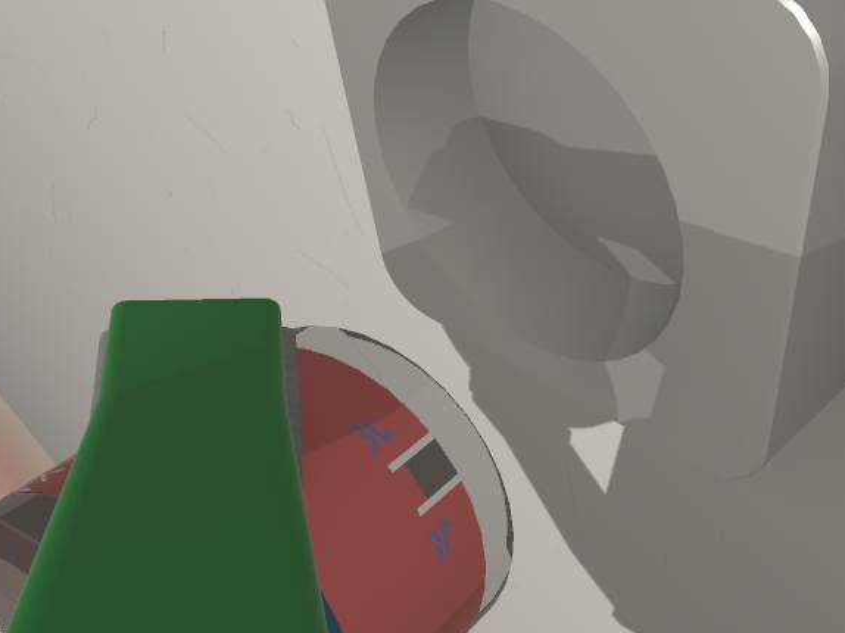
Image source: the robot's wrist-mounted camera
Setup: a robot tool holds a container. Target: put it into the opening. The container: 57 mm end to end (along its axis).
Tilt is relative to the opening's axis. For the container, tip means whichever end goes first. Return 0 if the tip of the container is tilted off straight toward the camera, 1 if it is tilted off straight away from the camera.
1

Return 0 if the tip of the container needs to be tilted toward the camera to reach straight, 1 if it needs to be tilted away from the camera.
0

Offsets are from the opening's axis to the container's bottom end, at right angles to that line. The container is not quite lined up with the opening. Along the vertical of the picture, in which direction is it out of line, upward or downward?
Downward

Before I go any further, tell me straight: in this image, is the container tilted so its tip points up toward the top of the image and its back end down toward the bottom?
No

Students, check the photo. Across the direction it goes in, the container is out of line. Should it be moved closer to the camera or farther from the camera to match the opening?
Closer

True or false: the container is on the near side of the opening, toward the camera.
False
